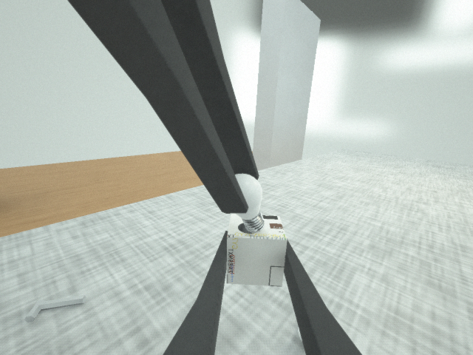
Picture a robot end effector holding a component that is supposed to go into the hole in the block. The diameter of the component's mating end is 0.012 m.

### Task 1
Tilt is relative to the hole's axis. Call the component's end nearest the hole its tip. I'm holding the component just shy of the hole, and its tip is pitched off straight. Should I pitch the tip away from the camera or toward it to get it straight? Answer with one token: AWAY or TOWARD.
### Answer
TOWARD

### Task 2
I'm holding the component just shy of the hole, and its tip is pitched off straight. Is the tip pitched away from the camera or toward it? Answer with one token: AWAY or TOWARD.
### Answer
AWAY

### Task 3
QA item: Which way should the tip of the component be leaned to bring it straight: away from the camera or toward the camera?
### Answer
The tip should be leaned 20° toward the camera.

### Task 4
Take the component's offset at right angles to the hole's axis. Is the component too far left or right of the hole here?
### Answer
right

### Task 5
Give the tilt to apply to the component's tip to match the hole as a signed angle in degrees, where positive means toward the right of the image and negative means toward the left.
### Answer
-19°
